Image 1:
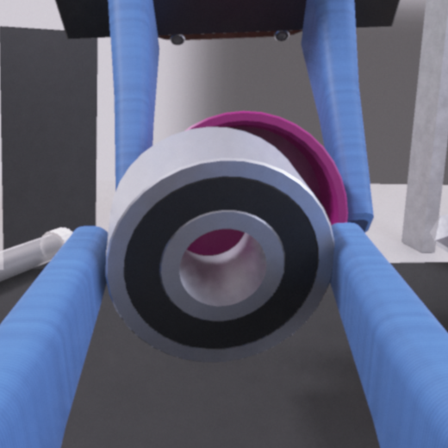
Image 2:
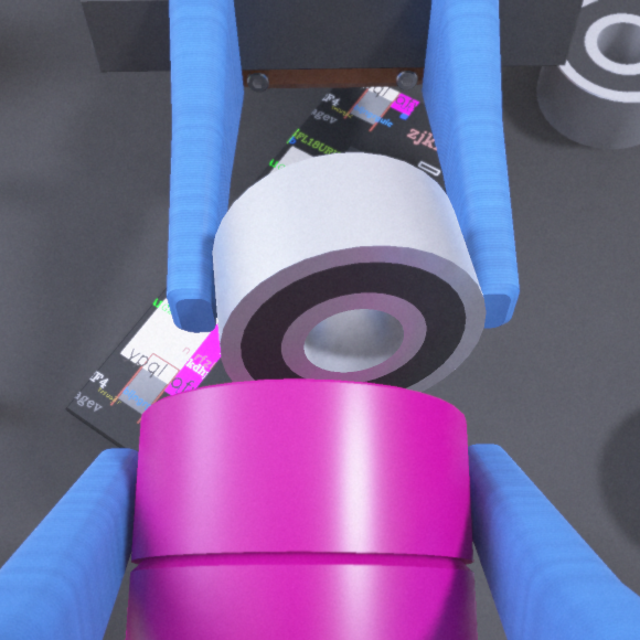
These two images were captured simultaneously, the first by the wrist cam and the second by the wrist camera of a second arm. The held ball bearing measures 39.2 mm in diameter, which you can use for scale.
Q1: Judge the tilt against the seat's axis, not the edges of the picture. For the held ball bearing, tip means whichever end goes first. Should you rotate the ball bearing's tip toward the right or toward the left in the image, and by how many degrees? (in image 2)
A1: Toward the left, 8°
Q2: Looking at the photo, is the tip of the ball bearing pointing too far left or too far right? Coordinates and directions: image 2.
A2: It's pointing too far right.
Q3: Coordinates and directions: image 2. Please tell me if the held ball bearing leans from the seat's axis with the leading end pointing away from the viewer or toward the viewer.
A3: Toward
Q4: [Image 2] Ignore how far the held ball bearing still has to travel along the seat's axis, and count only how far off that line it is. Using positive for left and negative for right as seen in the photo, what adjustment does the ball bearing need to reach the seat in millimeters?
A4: +7.2 mm
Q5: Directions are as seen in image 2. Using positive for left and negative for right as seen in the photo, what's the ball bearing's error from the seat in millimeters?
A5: -7.2 mm
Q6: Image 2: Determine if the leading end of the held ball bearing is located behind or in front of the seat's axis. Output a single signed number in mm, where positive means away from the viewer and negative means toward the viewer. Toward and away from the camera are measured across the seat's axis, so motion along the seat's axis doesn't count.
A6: 0.0
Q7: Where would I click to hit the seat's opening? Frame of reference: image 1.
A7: [244, 214]
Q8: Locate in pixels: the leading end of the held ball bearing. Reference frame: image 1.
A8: [210, 222]
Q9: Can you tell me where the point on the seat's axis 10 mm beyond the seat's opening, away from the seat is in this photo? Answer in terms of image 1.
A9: [246, 220]
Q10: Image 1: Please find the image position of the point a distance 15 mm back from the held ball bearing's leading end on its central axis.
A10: [220, 259]
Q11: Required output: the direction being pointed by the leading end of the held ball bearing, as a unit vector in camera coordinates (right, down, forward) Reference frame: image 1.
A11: [-0.14, -0.37, 0.92]
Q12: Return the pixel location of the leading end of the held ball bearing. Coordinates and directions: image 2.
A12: [354, 342]
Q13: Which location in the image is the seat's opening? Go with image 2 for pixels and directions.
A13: [304, 425]
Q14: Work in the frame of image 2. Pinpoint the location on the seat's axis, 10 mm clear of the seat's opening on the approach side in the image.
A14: [305, 358]
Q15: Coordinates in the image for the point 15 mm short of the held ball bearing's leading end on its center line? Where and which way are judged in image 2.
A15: [338, 267]
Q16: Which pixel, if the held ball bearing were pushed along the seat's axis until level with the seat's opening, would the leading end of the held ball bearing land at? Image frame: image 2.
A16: [355, 425]
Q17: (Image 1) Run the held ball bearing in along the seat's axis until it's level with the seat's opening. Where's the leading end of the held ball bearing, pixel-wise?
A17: [212, 214]
